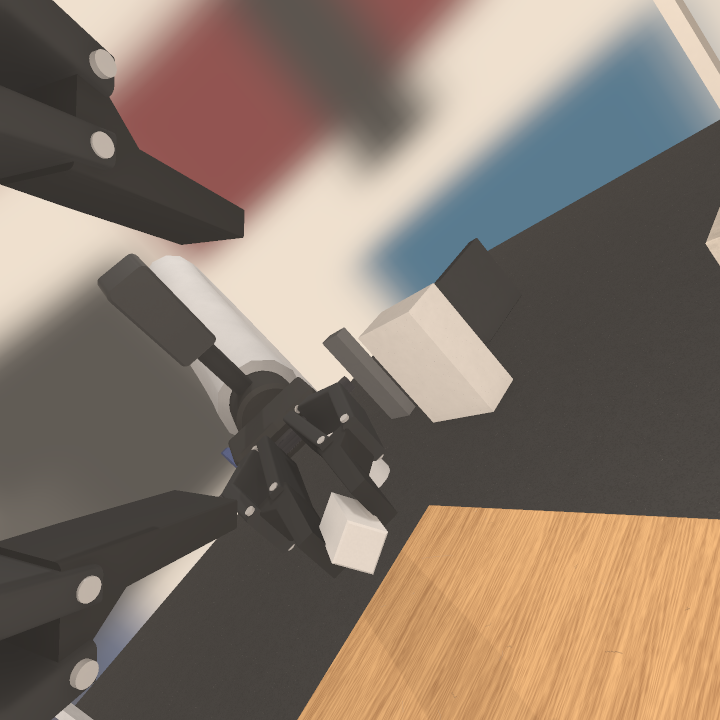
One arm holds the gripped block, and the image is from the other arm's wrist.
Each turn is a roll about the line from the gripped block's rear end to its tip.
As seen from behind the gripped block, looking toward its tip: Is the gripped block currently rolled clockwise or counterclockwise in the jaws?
clockwise
